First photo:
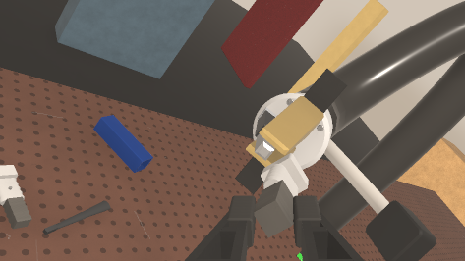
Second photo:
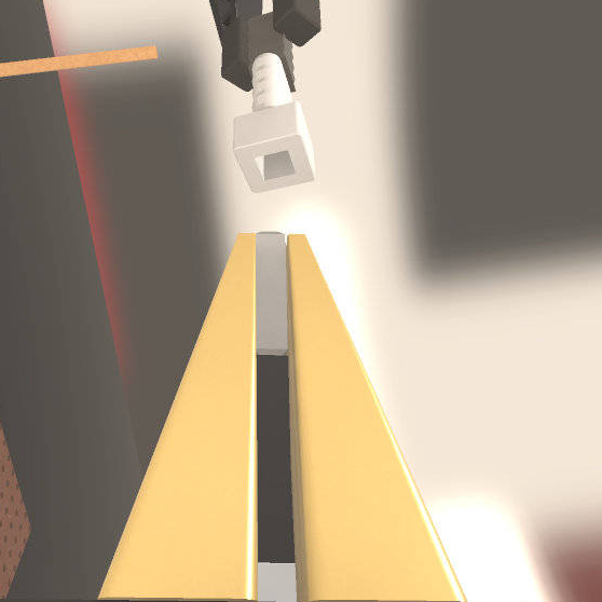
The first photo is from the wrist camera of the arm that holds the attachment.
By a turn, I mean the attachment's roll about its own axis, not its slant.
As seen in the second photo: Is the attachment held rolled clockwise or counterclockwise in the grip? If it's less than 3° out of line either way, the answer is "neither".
Clockwise
